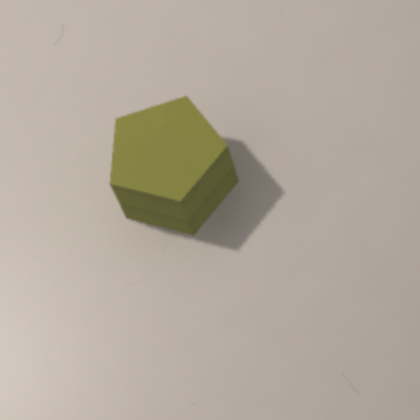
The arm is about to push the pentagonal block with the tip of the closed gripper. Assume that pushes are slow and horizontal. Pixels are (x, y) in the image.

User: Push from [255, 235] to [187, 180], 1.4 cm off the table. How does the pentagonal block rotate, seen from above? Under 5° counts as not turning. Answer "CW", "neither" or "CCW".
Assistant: neither
